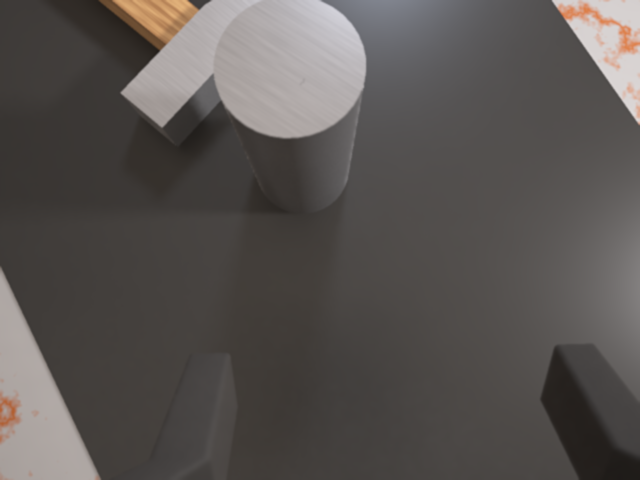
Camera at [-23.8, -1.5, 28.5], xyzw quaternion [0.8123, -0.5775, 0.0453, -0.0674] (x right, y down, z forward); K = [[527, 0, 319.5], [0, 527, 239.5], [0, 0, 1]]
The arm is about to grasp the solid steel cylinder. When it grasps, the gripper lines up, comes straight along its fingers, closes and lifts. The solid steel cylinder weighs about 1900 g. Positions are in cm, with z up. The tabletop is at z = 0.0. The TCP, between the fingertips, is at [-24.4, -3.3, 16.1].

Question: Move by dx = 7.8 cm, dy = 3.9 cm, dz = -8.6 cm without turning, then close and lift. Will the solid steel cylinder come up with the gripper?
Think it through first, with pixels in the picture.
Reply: Open fingertips: [247, 145] and [418, 141]
Their height above the table: 7.5 cm
Way in: a finger hits the solid steel cylinder at [240, 137].
Answer: No.
